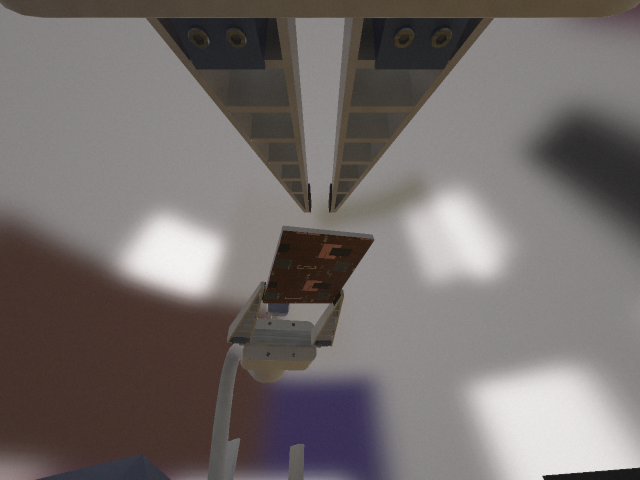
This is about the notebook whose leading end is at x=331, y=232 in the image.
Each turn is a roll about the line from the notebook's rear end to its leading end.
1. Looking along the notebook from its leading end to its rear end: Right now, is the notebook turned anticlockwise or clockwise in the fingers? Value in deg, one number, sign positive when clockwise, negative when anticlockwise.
-5
